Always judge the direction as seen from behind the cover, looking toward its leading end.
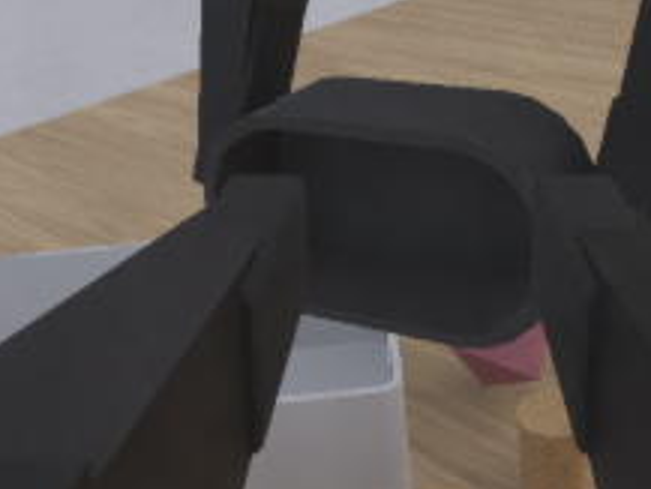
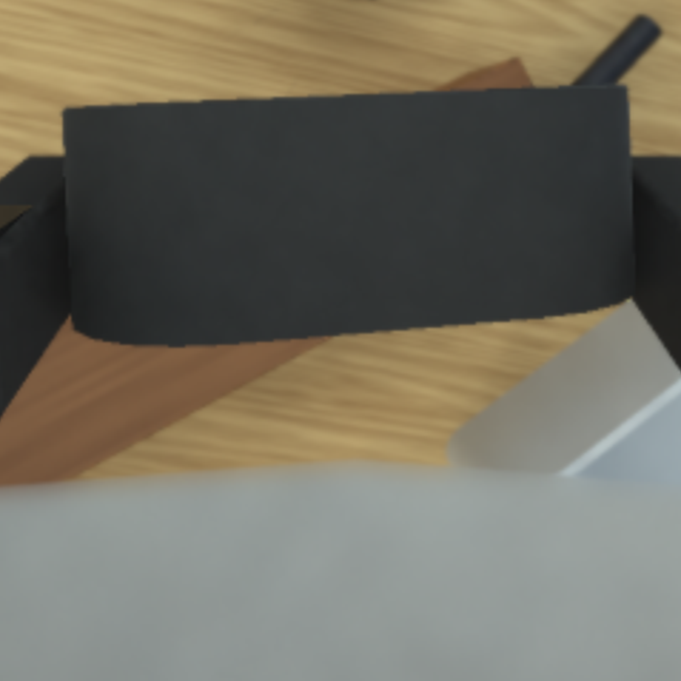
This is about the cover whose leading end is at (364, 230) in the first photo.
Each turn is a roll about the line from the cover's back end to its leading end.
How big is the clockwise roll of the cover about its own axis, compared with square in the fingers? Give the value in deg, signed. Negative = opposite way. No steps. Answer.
10
